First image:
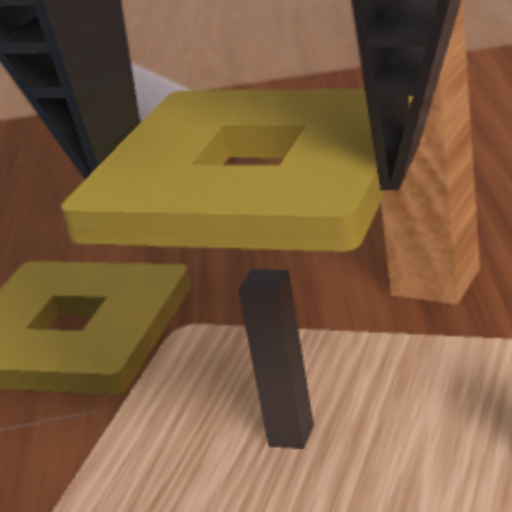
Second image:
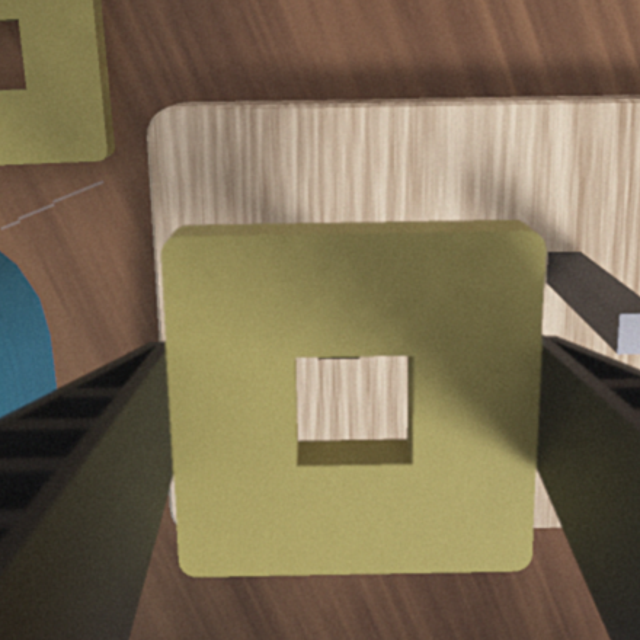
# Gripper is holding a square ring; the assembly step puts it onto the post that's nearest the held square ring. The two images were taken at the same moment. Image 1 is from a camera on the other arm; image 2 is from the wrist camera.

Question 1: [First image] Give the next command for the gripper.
It's lined up and straight, so guide it straight on.
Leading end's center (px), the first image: (255, 177)
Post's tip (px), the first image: (263, 279)
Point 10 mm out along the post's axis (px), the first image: (255, 232)
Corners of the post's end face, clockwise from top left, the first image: (251, 268), (288, 270), (276, 291), (238, 290)
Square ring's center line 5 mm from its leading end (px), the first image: (251, 151)
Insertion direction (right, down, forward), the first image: [0.10, 0.86, 0.49]
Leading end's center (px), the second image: (352, 389)
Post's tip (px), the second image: (338, 339)
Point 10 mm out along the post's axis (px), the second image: (340, 365)
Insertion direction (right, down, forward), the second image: [-0.01, -0.18, 0.98]
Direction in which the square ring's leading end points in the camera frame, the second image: [-0.01, -0.18, 0.98]
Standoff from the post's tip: 20.2 mm
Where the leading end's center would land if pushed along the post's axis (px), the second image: (345, 331)
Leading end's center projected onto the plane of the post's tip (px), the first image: (272, 275)
